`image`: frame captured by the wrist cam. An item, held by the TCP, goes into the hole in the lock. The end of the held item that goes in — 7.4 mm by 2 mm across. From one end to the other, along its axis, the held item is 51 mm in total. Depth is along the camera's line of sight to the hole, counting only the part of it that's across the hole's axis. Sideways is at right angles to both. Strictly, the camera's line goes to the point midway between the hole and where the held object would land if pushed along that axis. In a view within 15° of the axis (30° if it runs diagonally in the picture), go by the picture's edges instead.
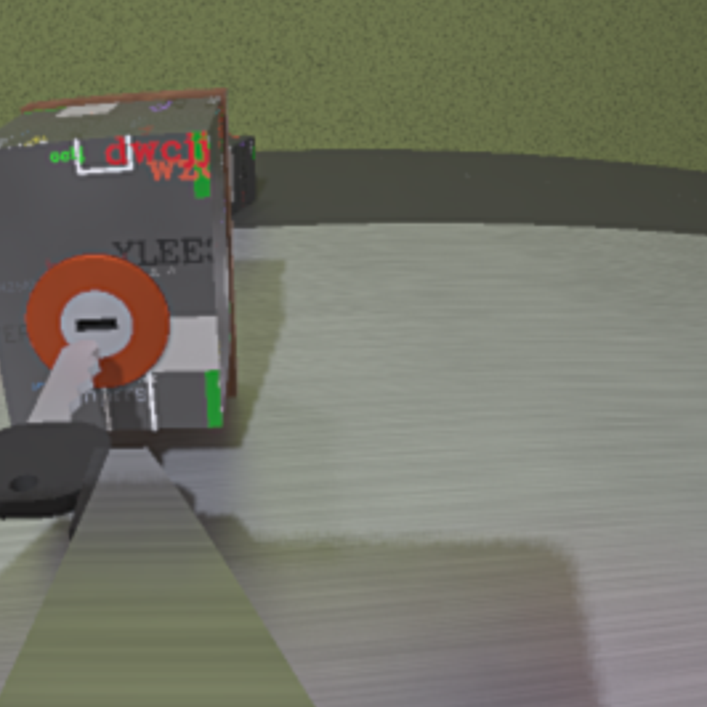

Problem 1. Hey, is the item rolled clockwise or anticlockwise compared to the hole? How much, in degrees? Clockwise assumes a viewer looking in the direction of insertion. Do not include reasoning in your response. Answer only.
0°
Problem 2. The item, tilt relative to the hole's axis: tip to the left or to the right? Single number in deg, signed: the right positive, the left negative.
0
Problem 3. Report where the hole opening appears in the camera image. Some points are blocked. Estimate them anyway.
[96, 324]
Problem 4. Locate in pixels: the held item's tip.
[87, 344]
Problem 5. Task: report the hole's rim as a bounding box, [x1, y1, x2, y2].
[74, 317, 118, 332]
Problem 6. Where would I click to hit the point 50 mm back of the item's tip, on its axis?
[20, 505]
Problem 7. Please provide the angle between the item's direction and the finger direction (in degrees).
0°
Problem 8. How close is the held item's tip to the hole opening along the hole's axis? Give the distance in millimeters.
8.7 mm
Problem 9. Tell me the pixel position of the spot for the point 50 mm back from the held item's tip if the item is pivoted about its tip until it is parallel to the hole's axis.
[20, 506]
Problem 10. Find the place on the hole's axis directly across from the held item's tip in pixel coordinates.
[87, 343]
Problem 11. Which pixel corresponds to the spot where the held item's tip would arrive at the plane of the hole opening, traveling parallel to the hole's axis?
[96, 325]
